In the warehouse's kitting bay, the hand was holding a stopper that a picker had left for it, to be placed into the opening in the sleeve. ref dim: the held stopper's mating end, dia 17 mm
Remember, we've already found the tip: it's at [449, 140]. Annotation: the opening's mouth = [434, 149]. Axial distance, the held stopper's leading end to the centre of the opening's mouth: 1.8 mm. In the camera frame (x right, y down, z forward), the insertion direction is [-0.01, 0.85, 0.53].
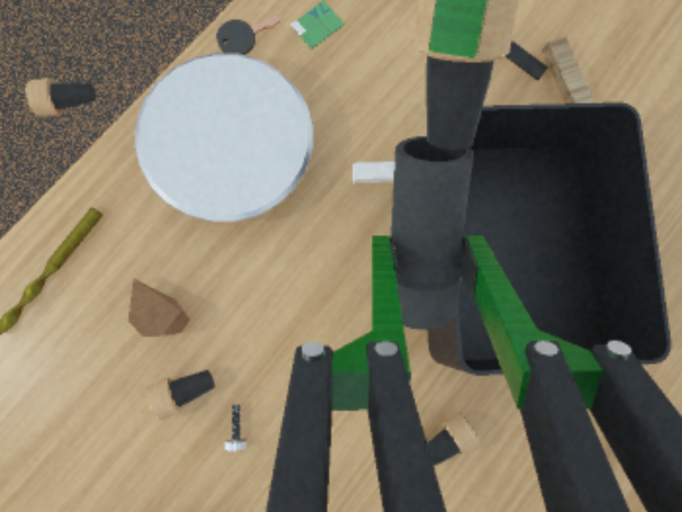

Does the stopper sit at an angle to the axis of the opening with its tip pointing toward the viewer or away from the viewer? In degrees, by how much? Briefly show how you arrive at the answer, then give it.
Tip at [449, 140]
20 mm back along its center line: [459, 67]
If it were straight, that would be at [457, 67]
The difference has a component of 0.1 px toward the viewer
At about 0.95 px/mm, that's 0.1 / 0.95 = 0.1 mm
Its tail end leans asin(0.1 / 20) = 0° that way
=> 0°
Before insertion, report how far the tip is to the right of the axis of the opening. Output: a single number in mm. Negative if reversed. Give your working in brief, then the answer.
Tip at [449, 140], opening at [434, 149]
Gap along the axis ≈ 1.8 mm
Pushed straight in, it lands at [448, 146]
Its miss has a component of 14.4 px to the right
Scale that way ≈ 3.61 px/mm
Offset = 14.4 / 3.61 = 4.0 mm
=> 4.0
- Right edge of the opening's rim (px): [465, 151]
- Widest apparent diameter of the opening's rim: 63 px
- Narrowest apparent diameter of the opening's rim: 23 px
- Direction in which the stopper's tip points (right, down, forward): [-0.02, 0.84, 0.54]
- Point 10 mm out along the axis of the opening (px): [437, 114]
